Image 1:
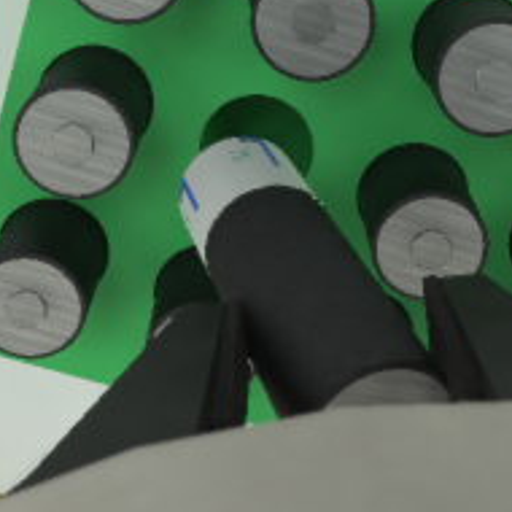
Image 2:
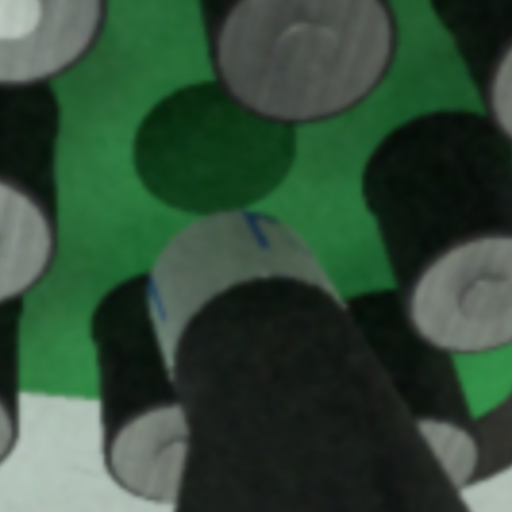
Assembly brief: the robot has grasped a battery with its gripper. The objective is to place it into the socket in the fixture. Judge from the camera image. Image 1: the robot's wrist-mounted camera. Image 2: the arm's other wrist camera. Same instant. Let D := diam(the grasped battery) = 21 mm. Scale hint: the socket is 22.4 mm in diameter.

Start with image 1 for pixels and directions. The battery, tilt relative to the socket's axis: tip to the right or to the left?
Left

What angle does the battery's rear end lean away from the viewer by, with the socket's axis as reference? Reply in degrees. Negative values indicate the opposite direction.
5

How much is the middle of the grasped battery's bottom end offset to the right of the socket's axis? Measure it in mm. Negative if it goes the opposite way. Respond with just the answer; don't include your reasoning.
-3.0

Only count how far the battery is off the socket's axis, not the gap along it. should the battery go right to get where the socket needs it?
yes
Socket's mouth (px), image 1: (256, 149)
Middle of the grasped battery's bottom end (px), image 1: (237, 191)
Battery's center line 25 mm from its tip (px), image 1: (278, 259)
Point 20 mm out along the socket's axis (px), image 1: (255, 184)
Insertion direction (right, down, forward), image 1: [-0.02, -0.30, 0.95]
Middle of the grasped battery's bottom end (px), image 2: (233, 289)
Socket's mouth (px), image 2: (215, 149)
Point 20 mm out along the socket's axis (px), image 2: (232, 243)
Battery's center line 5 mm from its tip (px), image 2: (241, 306)
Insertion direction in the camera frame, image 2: [-0.10, -0.45, 0.88]
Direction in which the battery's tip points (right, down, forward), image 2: [-0.17, -0.18, 0.97]
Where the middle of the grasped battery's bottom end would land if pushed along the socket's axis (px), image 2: (212, 168)
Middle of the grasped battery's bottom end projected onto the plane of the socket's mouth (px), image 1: (241, 146)
